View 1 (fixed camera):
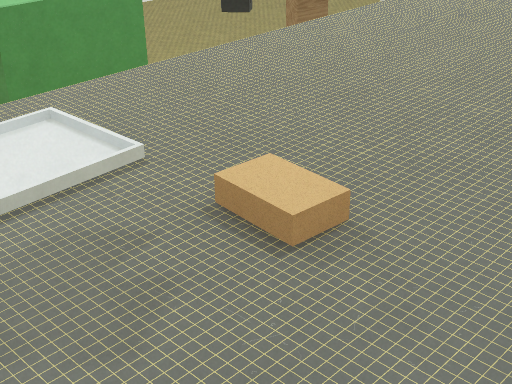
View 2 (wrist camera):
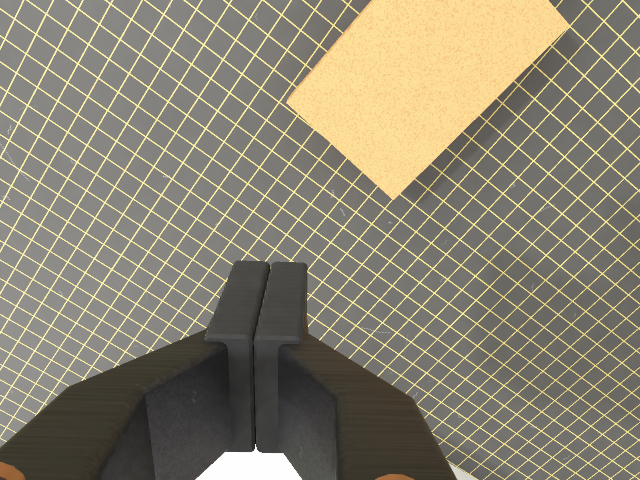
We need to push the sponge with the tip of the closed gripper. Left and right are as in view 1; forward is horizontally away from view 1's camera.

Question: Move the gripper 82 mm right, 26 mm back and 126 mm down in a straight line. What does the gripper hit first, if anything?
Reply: Nothing
